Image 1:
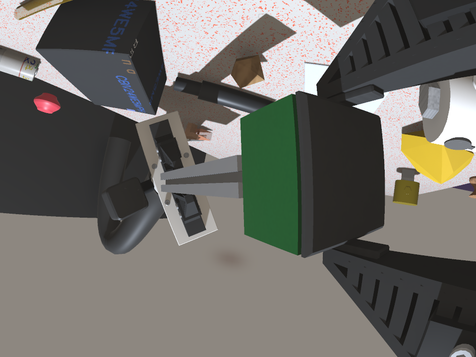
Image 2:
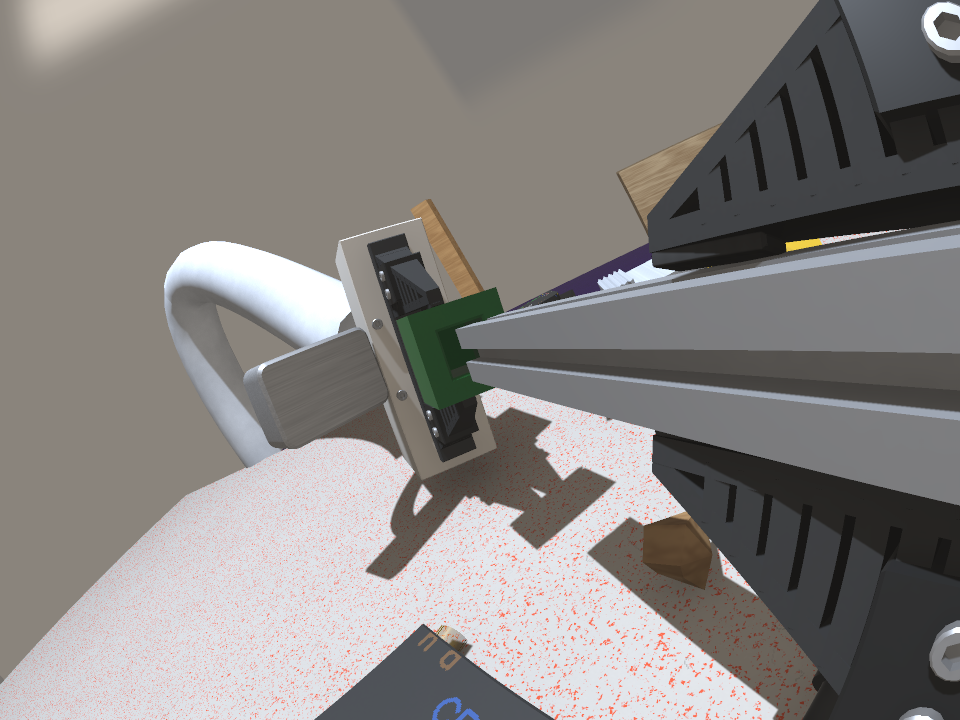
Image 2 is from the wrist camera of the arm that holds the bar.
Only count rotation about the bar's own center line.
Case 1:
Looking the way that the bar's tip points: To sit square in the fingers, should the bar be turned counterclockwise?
no
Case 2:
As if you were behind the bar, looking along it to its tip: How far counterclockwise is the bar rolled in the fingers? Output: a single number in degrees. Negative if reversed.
+18
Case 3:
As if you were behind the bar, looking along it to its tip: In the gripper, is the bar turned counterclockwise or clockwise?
counterclockwise
